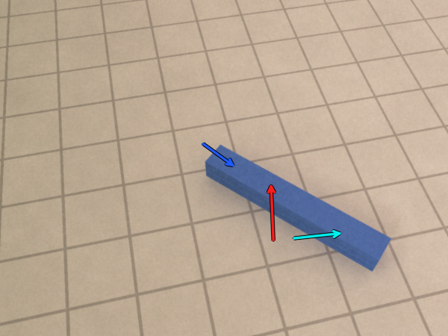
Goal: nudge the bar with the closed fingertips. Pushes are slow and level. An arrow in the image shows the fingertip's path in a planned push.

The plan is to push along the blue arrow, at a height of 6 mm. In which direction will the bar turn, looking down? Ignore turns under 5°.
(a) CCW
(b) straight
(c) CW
b
